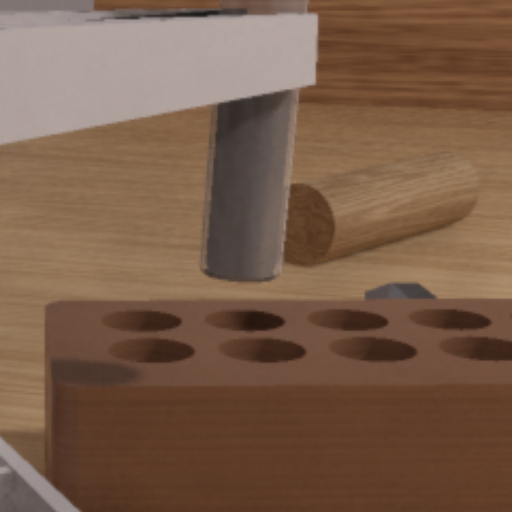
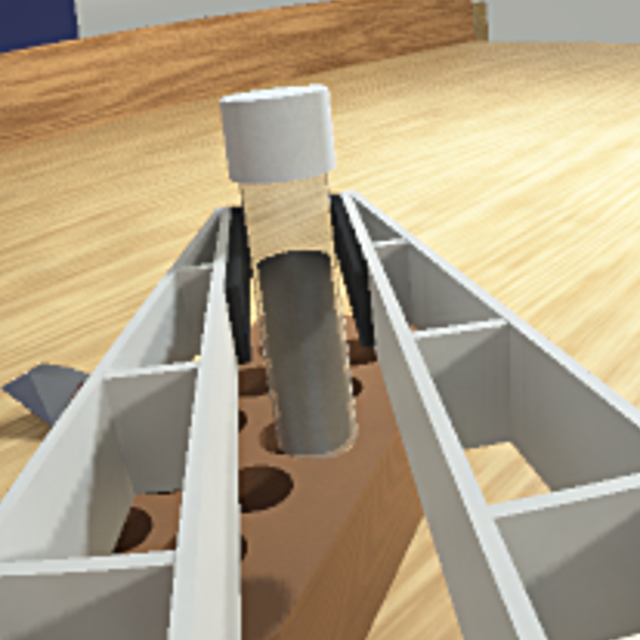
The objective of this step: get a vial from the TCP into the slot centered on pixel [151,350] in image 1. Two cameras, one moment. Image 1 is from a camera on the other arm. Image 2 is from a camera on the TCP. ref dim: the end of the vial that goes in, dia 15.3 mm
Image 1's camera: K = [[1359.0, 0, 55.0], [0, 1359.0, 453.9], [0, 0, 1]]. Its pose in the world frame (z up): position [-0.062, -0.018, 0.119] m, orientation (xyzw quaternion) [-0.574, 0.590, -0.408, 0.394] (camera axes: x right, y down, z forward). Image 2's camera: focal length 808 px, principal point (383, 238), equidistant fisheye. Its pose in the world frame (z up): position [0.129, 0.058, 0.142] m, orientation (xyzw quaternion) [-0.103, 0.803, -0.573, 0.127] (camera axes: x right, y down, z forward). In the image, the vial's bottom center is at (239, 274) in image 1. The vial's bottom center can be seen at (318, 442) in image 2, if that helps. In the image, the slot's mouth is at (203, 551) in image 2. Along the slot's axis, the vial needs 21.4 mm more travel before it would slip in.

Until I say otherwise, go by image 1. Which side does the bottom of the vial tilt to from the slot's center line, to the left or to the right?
left

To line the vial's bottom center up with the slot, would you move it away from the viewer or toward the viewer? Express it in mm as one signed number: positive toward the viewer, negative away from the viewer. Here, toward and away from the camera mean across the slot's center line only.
-20

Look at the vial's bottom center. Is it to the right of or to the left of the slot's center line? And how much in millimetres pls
17 mm right

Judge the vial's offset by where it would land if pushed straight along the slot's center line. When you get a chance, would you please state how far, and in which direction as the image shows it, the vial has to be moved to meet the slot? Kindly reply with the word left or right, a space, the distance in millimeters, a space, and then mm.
left 17 mm
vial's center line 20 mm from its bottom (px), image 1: (249, 166)
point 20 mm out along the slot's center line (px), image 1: (153, 255)
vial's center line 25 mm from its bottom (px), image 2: (301, 322)
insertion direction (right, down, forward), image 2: [0.09, 0.95, 0.31]
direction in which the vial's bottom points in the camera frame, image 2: [0.09, 0.96, 0.27]
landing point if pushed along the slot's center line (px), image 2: (331, 529)
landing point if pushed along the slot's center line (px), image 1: (233, 383)

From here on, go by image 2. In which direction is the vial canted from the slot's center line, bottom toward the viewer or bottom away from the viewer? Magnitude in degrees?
2 degrees toward
